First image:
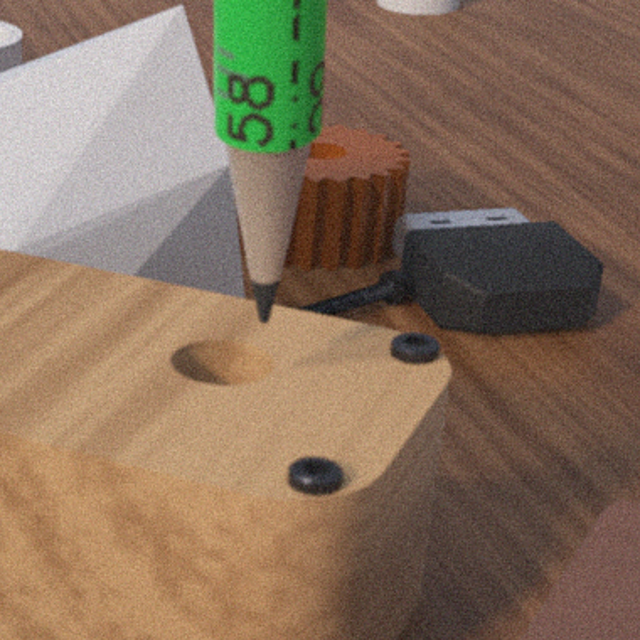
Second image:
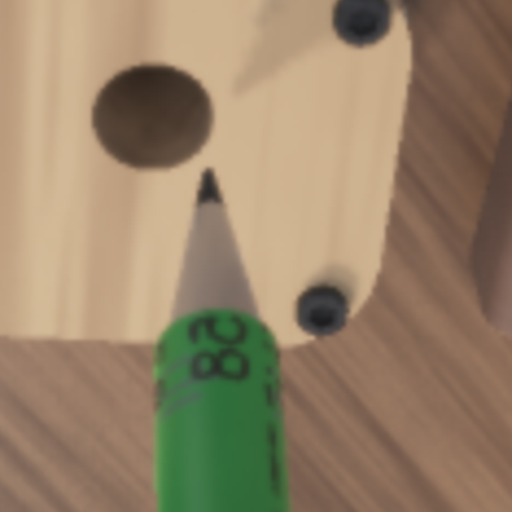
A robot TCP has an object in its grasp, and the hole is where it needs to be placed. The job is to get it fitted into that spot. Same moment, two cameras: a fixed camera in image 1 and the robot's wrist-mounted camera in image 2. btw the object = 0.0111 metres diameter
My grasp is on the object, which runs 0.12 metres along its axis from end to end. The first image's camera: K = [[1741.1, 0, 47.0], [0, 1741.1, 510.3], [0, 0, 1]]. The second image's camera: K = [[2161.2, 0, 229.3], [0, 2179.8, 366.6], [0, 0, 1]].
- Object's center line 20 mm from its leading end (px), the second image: (215, 322)
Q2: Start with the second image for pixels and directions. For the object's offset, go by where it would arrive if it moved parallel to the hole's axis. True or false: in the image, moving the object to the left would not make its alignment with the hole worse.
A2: True
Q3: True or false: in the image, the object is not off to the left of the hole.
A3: True
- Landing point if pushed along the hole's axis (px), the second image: (205, 134)
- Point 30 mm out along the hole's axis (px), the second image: (158, 296)
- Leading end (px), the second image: (208, 172)
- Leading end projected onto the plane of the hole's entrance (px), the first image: (260, 376)
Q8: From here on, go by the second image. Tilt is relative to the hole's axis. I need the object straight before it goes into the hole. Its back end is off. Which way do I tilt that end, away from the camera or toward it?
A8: Toward the camera.
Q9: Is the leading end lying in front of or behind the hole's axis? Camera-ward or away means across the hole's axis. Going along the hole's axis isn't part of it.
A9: Behind
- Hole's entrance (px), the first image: (222, 362)
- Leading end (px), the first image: (264, 321)
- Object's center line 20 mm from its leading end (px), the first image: (267, 159)
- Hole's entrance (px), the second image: (153, 118)
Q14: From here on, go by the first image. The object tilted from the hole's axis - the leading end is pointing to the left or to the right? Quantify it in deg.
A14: 3° right
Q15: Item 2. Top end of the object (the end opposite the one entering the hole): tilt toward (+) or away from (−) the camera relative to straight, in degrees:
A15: 9°
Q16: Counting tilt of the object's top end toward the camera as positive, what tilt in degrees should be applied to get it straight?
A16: -9°
